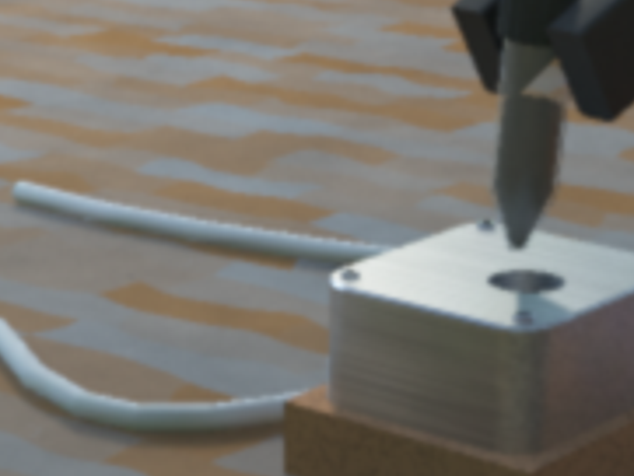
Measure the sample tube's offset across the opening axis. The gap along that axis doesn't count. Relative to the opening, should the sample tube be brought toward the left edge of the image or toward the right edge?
It should be brought toward the right edge.

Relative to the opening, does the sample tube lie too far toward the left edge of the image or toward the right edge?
It lies too far toward the left edge.

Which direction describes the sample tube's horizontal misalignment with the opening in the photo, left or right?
Left

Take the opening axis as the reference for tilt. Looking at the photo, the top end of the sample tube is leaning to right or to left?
right

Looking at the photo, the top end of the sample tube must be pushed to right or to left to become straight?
left

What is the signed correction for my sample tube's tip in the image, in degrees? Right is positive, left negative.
4°
